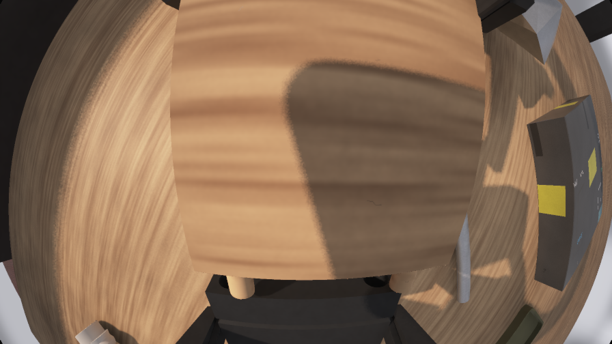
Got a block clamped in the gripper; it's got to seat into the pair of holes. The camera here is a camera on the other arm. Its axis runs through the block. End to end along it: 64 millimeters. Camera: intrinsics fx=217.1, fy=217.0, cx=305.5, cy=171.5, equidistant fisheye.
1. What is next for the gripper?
Swing the block's back end 2° left, pivoting on its tip. Move the block 4 mm left and 4 mm away from the camera. Then slide it straight in.
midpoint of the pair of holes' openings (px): [303, 283]
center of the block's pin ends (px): [324, 294]
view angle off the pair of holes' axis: 45°
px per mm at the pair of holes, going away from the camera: 3.1
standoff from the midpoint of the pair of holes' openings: 1 mm
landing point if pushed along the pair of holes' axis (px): [324, 298]
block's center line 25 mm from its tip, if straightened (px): [330, 171]
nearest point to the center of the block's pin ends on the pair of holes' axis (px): [303, 279]
